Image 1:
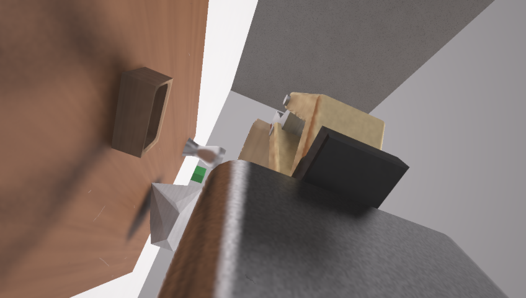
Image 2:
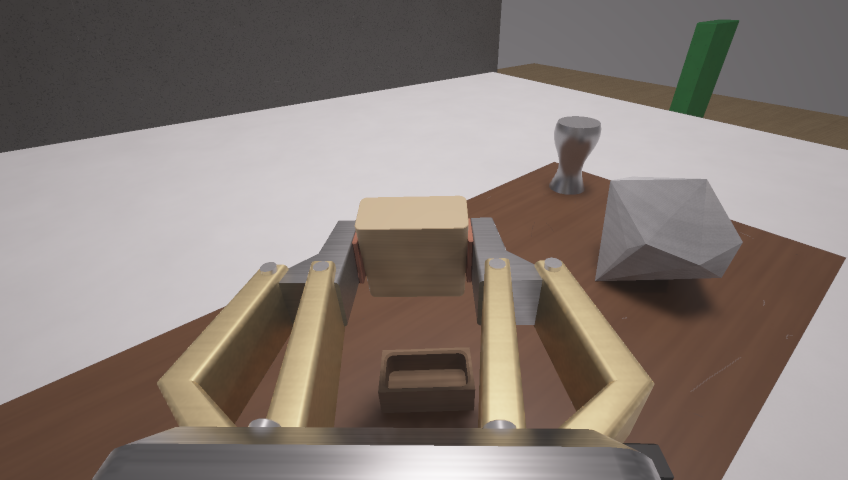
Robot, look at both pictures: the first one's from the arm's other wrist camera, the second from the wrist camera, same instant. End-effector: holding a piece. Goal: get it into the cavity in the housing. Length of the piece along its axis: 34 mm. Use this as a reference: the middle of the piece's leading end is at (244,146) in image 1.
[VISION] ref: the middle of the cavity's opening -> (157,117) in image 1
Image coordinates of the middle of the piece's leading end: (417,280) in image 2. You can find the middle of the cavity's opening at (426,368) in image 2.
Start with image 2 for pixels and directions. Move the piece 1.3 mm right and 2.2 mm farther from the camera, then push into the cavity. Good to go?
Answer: Not yet. That move goes the wrong way. Swing the piece's tail end 11° farther from the camera, pivoting on its leading end. Roll it 2° counterclockwise, as seen from its tail end. Shift the piece 1.3 mm right and 2.2 mm closer to the camera. Then push it straight in.
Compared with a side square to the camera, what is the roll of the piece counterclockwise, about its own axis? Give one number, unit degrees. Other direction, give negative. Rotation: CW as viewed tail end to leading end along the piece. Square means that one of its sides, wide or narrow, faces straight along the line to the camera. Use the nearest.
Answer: -6
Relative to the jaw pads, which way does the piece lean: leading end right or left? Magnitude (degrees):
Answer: 0°
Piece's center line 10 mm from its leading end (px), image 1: (259,154)
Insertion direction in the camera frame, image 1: [-0.92, -0.35, -0.16]
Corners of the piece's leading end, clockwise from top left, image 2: (374,264), (462,263), (465,296), (369,297)
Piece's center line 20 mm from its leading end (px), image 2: (414,243)
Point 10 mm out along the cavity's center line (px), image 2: (425,354)
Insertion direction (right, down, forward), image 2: [0.04, 0.83, 0.56]
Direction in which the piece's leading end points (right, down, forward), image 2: [0.04, 0.71, 0.70]
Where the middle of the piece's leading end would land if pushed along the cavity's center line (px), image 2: (423,364)
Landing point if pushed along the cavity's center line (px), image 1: (159,114)
